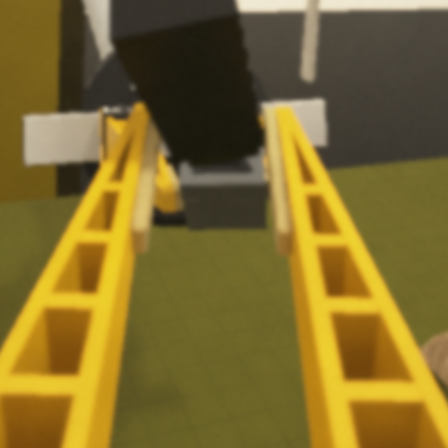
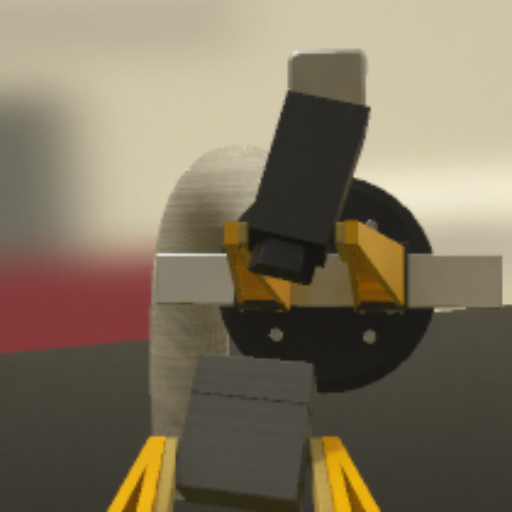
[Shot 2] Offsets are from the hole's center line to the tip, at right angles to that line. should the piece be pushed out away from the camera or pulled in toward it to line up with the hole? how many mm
pulled in toward the camera, 13.8 mm
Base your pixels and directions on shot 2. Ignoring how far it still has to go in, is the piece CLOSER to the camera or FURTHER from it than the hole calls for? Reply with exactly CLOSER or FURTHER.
FURTHER
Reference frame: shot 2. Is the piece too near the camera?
No
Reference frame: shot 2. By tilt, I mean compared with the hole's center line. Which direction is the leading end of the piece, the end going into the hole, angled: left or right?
left
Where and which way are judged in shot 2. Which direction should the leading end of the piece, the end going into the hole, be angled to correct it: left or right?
right
